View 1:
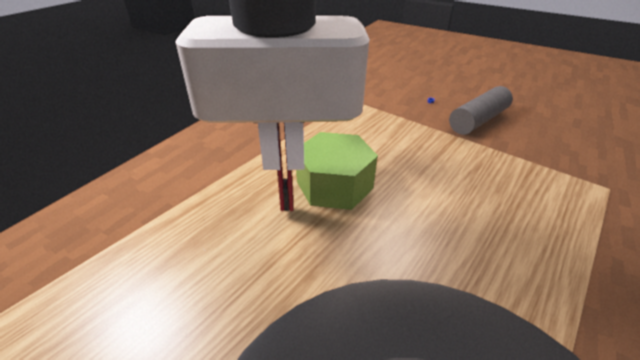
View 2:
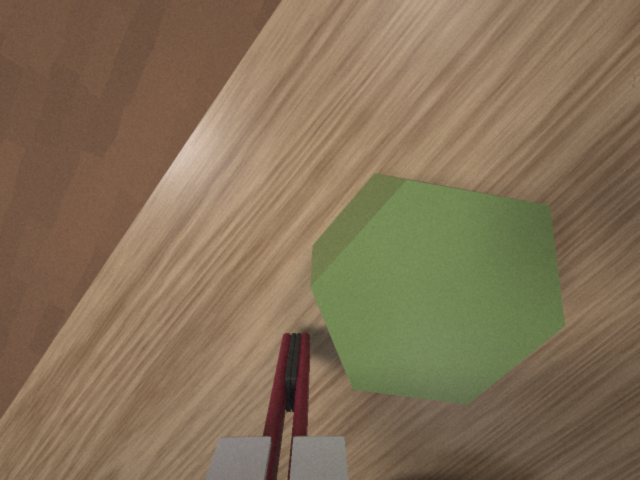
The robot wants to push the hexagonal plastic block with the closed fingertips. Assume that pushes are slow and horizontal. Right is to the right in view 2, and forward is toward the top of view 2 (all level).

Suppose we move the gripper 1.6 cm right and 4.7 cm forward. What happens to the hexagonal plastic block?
It slides, and turns clockwise by about 25° (seen from above).

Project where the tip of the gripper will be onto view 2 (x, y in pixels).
(331, 253)

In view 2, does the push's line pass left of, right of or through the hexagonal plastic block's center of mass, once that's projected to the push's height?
Left of it
